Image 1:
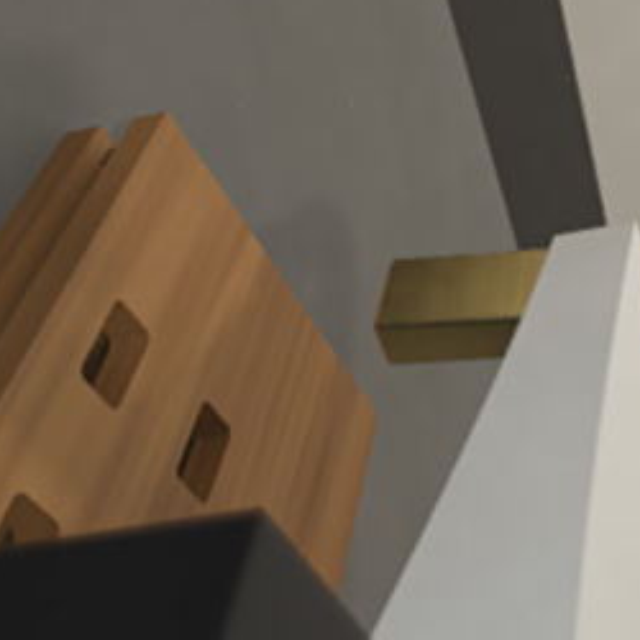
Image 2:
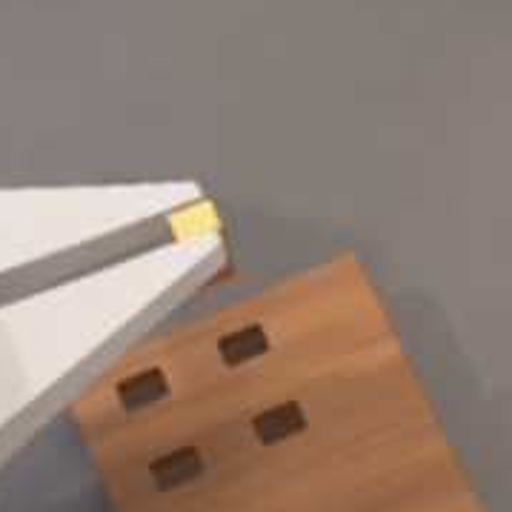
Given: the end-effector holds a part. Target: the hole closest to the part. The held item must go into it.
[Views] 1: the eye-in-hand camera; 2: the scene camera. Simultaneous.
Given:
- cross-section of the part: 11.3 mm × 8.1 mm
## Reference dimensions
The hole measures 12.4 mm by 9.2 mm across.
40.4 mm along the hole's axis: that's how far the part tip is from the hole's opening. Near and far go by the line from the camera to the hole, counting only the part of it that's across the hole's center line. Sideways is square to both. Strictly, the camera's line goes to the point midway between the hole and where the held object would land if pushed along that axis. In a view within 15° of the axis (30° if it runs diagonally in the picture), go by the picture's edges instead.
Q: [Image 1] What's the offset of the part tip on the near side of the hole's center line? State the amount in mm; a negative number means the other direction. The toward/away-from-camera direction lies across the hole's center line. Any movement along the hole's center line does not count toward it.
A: 2.6

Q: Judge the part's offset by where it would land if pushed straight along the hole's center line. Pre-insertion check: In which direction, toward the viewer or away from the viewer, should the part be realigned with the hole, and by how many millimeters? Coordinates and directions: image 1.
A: Away from the viewer, 2.6 mm

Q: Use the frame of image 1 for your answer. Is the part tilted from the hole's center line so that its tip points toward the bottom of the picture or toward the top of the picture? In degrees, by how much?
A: up, 6°

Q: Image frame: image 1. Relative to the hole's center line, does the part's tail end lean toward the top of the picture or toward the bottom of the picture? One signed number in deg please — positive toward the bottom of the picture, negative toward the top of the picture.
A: 6

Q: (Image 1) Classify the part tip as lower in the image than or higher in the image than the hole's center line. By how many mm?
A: lower, 0.7 mm

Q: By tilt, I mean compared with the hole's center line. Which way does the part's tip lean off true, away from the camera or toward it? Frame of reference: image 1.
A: Toward

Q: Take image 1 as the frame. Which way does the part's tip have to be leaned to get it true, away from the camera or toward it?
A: Away
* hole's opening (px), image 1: (117, 353)
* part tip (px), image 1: (387, 311)
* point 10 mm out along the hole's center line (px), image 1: (183, 341)
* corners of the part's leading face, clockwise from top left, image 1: (389, 264), (401, 298), (385, 360), (372, 325)
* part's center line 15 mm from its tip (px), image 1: (503, 304)
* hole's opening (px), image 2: (243, 344)
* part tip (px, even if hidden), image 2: (209, 270)
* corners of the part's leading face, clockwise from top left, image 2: (185, 266), (223, 251), (233, 275), (194, 290)
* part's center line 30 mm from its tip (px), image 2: (195, 227)
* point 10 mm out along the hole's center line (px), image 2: (238, 327)
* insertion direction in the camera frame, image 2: [0.01, 0.52, 0.86]
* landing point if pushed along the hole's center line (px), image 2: (233, 343)
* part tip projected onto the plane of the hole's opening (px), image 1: (103, 361)
